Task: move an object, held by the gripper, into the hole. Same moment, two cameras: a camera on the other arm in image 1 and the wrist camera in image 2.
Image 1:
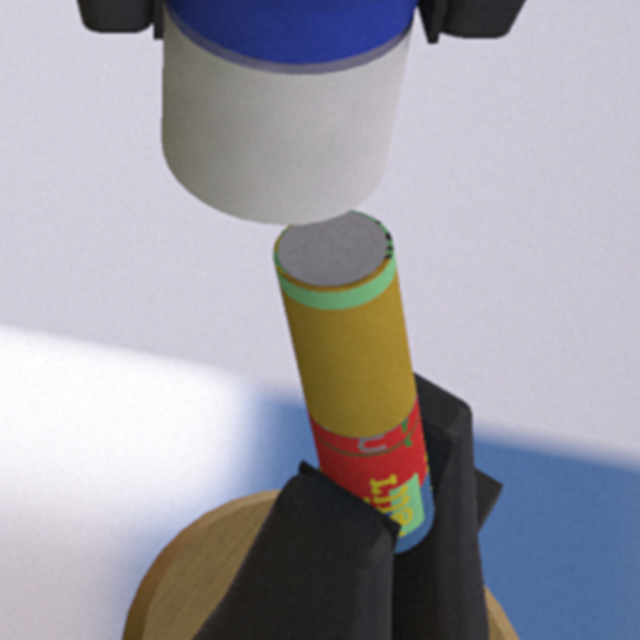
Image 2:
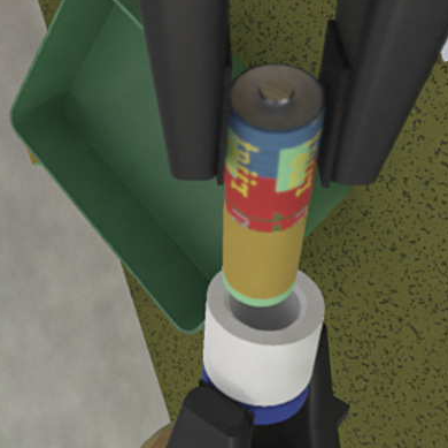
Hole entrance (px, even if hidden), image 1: (273, 141)
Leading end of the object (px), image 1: (331, 246)
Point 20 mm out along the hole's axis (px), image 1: (261, 260)
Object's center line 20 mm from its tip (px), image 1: (353, 362)
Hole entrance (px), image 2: (265, 299)
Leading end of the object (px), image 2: (258, 275)
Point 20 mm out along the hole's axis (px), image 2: (274, 231)
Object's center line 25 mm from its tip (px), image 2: (266, 199)
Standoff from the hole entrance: 15.0 mm
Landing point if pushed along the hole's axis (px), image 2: (252, 325)
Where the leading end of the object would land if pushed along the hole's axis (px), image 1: (345, 155)
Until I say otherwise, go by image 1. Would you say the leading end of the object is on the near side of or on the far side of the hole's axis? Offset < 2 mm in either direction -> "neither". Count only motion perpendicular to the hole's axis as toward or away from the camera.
neither
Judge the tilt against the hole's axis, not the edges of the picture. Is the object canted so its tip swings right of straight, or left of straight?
Left
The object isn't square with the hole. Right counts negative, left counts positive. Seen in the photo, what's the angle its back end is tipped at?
-14°
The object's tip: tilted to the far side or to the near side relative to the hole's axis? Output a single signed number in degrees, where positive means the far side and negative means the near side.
+4
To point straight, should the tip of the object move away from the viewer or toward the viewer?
toward
